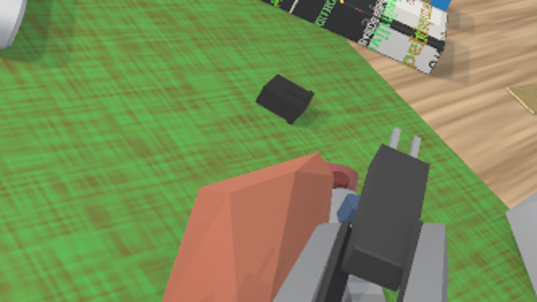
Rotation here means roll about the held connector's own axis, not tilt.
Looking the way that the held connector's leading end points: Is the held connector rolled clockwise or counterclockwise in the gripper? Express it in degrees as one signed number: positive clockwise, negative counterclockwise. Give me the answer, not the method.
30
